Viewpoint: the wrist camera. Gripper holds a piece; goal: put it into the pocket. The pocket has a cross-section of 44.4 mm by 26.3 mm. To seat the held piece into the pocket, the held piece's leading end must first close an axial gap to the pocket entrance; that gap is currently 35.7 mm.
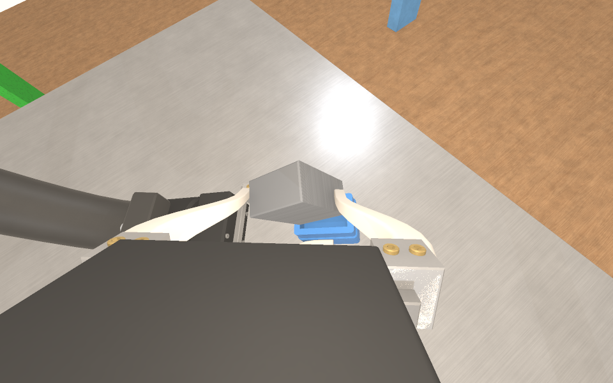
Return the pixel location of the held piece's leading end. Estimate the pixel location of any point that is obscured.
(320, 204)
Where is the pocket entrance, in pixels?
(322, 213)
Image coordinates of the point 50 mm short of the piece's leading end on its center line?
(276, 191)
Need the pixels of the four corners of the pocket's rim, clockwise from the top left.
(300, 202), (346, 198), (347, 226), (299, 228)
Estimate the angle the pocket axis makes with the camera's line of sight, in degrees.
22°
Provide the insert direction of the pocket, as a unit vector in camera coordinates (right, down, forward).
[0.29, 0.38, 0.88]
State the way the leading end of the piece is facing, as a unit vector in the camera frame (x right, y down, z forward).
[0.60, 0.20, 0.78]
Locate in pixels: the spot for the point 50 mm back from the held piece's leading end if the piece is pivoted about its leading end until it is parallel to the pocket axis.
(301, 176)
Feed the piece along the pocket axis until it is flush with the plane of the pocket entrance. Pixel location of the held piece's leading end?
(329, 217)
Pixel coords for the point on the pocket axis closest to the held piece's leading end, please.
(312, 200)
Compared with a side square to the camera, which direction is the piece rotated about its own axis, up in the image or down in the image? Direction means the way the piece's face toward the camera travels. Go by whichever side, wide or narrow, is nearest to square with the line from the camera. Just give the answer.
up
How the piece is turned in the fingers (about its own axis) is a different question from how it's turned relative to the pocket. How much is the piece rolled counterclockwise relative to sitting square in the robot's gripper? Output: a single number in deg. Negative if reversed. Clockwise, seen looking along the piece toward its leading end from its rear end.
8
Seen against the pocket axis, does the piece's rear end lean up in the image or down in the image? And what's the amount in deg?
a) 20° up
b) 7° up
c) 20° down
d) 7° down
d
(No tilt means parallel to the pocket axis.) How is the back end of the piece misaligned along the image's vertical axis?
Tilted down
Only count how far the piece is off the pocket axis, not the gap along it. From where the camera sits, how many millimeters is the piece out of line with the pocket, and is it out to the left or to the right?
6 mm, to the right
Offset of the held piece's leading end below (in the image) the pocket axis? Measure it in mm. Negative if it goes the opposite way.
4
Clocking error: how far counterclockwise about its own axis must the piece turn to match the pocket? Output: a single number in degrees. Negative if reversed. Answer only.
-4
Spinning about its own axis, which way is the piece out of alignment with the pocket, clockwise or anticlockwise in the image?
It's out anticlockwise.
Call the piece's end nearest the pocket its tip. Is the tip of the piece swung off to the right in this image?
Yes.
